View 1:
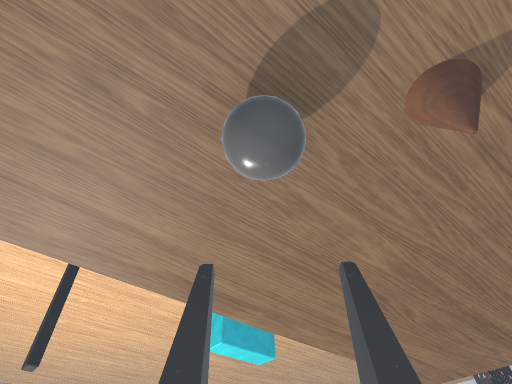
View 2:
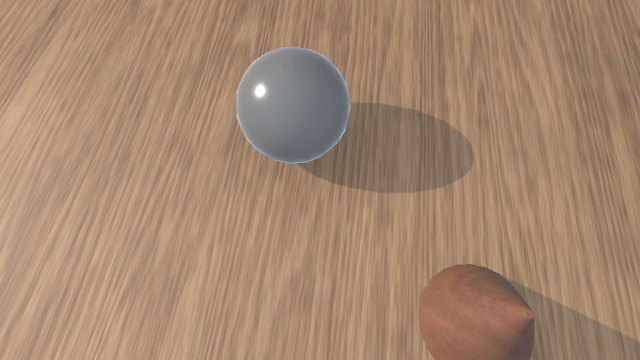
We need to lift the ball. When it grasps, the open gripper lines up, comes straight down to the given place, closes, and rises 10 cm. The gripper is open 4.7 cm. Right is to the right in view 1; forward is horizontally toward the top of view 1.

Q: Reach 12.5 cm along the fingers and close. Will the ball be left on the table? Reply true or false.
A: true
